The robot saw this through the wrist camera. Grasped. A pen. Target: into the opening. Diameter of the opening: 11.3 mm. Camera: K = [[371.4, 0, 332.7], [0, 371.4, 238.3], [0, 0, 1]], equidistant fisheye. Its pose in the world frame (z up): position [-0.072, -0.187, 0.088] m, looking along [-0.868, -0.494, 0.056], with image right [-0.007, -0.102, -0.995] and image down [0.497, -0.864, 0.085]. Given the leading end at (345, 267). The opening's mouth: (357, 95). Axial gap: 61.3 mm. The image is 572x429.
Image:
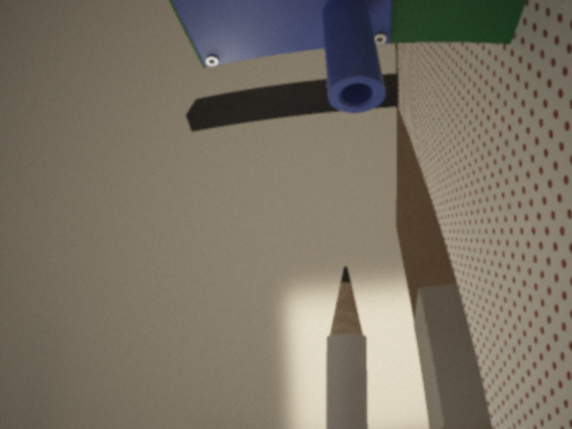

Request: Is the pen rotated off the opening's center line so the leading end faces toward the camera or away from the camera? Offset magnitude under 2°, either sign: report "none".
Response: Away
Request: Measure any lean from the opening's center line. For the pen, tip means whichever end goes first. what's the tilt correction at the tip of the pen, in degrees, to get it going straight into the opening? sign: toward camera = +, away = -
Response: +5°
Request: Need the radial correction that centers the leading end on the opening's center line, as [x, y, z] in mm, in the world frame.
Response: [-5.1, -5.7, -8.3]
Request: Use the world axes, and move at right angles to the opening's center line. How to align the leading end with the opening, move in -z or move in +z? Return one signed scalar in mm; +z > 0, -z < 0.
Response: -8
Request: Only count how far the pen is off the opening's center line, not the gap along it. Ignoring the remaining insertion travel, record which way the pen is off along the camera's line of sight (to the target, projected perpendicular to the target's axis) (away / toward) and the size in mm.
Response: Toward, 8 mm
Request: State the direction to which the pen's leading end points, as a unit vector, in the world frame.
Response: [-0.80, 0.60, -0.05]
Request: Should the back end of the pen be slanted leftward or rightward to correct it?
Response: It should be slanted rightward.
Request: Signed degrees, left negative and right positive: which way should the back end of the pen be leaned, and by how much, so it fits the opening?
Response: +3°
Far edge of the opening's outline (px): (357, 105)
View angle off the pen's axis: 71°
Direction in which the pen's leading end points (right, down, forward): [0.00, -0.92, 0.40]
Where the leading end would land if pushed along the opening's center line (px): (331, 83)
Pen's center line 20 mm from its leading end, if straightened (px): (351, 345)
